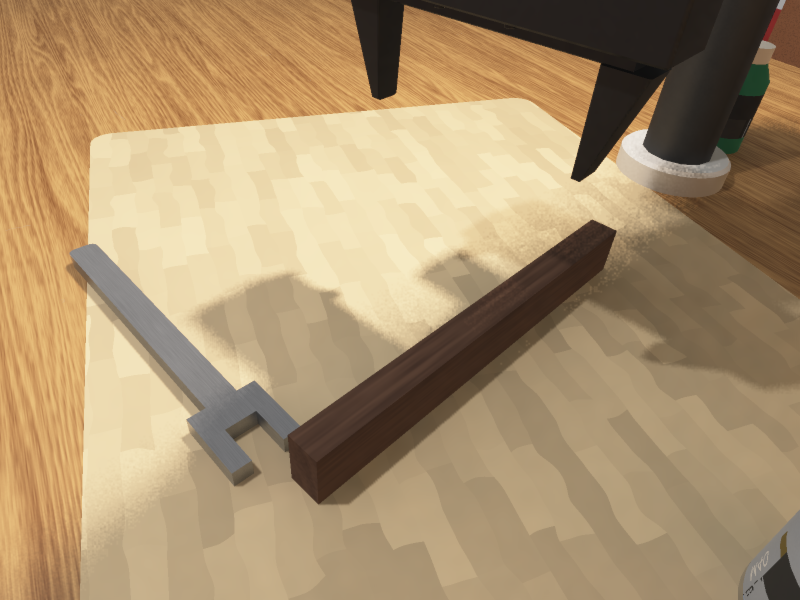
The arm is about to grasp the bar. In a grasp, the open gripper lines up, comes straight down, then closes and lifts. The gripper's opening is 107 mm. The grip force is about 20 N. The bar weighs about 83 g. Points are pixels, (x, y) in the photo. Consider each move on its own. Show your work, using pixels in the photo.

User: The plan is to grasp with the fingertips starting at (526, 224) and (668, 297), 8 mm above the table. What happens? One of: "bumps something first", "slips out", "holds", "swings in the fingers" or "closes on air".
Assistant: Way in: clear.
The fingers overlap it by 23 mm from their tips.
Width at the pads: 17 mm
Once gripped, the pads press on it head-on.
Weight: about 83 g
Center of mass: (484, 331), 120 mm horizontally from the middle of where it's gripped
The pads can hold that.
Answer: holds

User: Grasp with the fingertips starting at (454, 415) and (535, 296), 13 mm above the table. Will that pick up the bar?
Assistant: Way in: a finger hits the bar at (551, 275).
Answer: No.

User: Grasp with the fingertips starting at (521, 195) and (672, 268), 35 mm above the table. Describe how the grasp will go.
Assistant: Way in: clear.
Between the pads: nothing. They close 4 mm short of it.
Answer: The fingers miss it, and close on air.

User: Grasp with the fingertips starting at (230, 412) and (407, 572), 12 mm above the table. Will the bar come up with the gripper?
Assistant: Way in: clear.
The fingers overlap it by 18 mm from their tips.
Width at the pads: 17 mm
Once gripped, the pads press on it head-on.
Weight: about 83 g
Center of mass: (484, 331), 123 mm horizontally from the middle of where it's gripped
The pads can hold that.
Answer: Yes

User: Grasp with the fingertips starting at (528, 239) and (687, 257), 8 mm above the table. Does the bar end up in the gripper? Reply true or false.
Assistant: Way in: clear.
The fingers overlap it by 22 mm from their tips.
They only catch its edge, so the first finger pushes it aside.
Answer: false

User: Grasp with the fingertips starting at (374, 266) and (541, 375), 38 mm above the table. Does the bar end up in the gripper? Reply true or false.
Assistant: Way in: clear.
Between the pads: nothing. They close 8 mm short of it.
Answer: false
